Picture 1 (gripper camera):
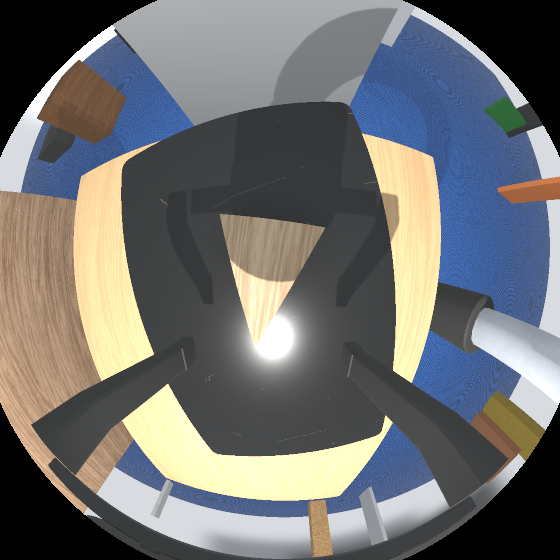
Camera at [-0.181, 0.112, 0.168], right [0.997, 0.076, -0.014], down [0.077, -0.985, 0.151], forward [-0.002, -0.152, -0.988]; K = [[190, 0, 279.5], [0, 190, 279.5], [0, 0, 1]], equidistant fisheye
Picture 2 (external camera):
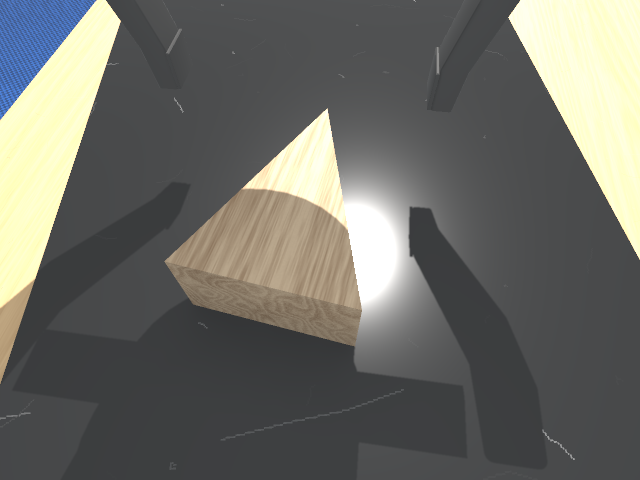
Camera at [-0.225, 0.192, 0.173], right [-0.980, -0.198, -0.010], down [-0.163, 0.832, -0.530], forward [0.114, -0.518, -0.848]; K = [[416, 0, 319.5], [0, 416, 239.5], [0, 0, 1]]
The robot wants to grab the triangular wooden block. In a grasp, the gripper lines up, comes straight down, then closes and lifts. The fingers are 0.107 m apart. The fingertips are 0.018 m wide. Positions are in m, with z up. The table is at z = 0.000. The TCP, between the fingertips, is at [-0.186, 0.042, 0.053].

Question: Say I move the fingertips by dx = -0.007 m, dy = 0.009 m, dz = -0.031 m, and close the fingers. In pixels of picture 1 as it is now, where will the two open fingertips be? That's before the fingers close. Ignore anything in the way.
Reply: [201, 321] and [325, 325]

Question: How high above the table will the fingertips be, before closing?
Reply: 0.022 m

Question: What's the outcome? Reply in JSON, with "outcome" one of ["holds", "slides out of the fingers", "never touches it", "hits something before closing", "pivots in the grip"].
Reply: {"outcome": "holds"}
